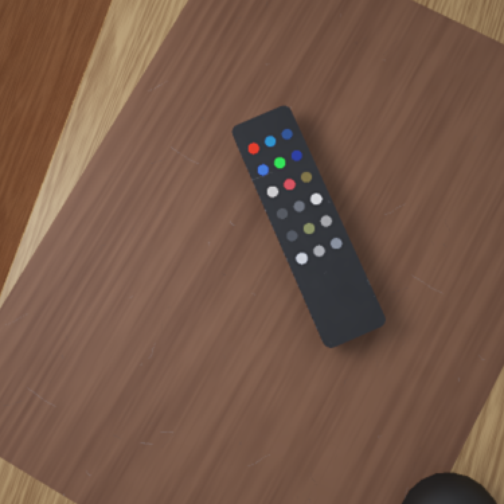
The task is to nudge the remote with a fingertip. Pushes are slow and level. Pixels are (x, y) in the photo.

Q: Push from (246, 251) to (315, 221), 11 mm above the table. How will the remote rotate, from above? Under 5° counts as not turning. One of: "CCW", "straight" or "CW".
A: straight

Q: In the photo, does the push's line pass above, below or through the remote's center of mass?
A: Through it

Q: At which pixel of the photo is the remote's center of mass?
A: (306, 226)

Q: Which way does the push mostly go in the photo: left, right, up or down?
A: right
